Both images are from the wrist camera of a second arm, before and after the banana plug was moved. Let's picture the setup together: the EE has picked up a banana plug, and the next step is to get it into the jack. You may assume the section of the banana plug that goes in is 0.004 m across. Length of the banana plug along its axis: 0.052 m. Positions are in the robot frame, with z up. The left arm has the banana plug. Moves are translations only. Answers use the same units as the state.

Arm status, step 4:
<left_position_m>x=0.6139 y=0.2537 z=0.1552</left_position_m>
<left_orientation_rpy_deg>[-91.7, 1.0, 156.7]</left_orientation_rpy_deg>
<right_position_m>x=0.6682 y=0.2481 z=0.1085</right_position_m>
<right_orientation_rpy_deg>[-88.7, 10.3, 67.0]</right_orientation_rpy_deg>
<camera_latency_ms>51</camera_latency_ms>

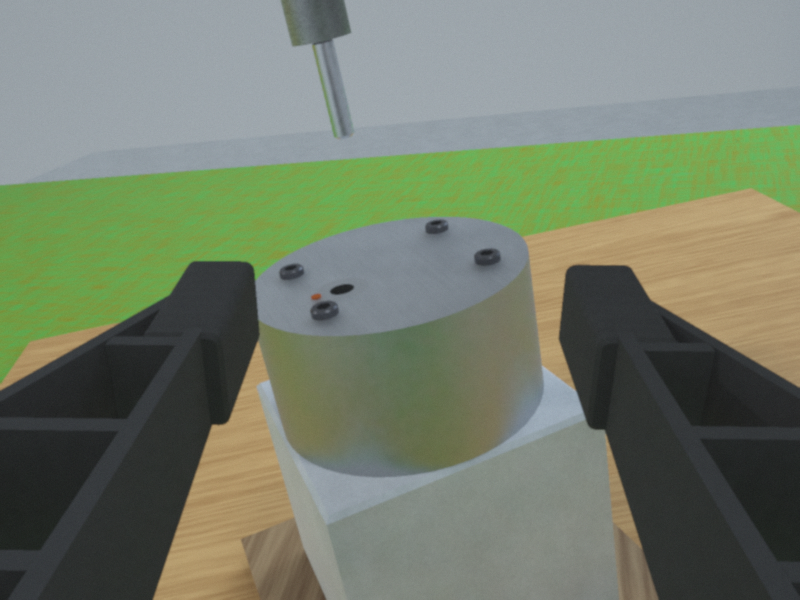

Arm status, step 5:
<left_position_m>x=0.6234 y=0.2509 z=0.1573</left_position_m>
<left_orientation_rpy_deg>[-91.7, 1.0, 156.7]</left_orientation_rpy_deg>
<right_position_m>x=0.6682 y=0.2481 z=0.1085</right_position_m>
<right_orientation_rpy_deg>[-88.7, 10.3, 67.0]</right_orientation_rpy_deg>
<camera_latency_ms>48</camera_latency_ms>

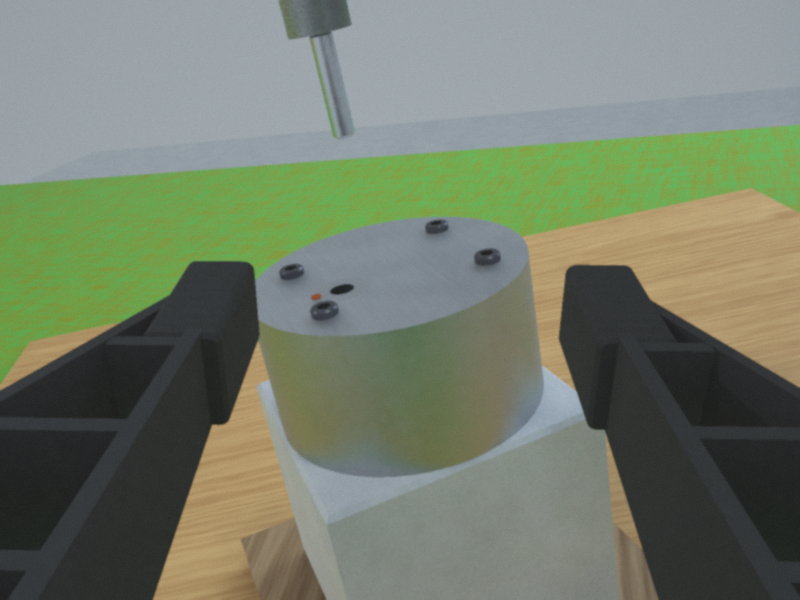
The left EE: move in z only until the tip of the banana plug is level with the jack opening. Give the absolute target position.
x=0.6234 y=0.2509 z=0.1288
